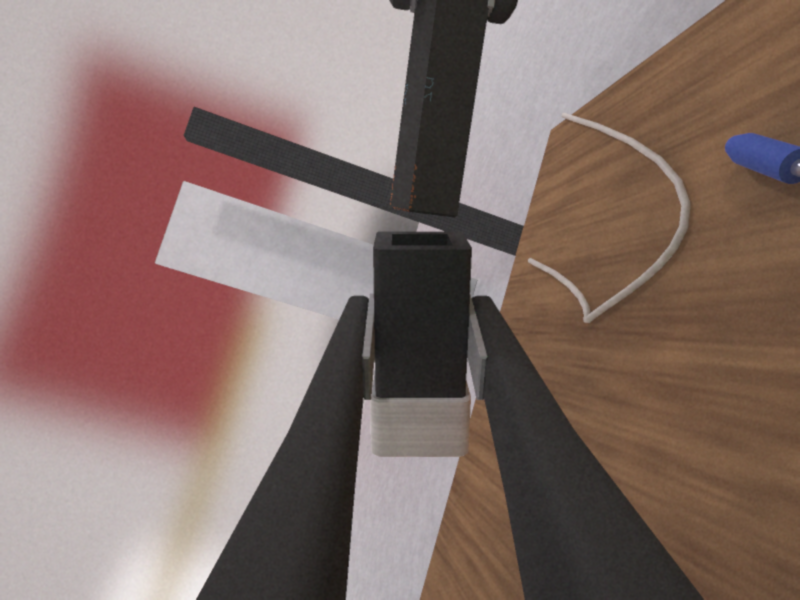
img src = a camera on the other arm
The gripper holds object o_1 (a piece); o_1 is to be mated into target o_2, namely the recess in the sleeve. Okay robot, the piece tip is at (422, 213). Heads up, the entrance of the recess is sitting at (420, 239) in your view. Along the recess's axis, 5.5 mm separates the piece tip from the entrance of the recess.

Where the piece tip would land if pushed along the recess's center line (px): (422, 231)
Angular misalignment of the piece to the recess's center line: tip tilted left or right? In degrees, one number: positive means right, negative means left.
-7.3
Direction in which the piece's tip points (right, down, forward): [-0.13, 0.97, 0.19]
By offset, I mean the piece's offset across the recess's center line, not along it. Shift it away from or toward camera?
Toward
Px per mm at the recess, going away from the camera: 0.7
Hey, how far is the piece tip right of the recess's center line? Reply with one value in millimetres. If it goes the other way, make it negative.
+0.3
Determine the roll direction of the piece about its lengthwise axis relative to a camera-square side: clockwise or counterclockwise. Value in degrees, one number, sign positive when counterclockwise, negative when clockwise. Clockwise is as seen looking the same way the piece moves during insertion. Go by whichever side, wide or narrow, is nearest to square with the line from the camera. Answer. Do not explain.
+23.9
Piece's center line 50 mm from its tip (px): (447, 33)
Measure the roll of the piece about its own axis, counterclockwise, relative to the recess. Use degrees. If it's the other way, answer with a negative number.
+20.9
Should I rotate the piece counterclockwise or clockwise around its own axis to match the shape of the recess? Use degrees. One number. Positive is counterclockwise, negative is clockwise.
-20.9
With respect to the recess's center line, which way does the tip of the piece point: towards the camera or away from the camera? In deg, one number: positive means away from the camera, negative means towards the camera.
-7.2
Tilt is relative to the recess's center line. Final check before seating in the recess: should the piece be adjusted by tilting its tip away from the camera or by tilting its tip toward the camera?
It should be adjusted by tilting its tip 7.2° away from the camera.
